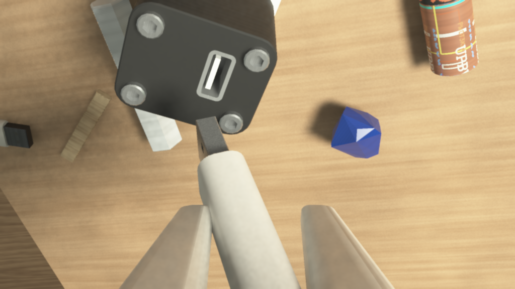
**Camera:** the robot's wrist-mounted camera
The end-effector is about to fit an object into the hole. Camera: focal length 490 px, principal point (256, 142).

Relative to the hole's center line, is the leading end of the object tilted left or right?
Left
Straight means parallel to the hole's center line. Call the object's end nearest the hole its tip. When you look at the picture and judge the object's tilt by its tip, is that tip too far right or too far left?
The tip is too far left.
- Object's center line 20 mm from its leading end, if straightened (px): (198, 199)
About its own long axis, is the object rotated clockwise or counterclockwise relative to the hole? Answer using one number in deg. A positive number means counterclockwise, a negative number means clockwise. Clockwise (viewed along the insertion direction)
+20
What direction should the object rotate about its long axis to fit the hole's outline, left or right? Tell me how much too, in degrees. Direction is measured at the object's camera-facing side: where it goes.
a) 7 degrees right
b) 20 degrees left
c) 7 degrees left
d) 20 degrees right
d
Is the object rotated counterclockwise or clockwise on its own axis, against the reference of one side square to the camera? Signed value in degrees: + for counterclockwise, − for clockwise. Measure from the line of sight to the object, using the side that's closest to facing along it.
-12
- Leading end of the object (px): (206, 137)
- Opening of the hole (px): (215, 76)
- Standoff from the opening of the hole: 24.0 mm
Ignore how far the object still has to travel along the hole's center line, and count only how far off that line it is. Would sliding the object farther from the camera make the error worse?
Yes
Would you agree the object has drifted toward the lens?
No
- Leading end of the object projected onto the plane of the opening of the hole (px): (213, 82)
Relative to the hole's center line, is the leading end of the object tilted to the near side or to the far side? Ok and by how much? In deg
Near side, 4 degrees
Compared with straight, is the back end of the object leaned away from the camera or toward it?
Away from the camera
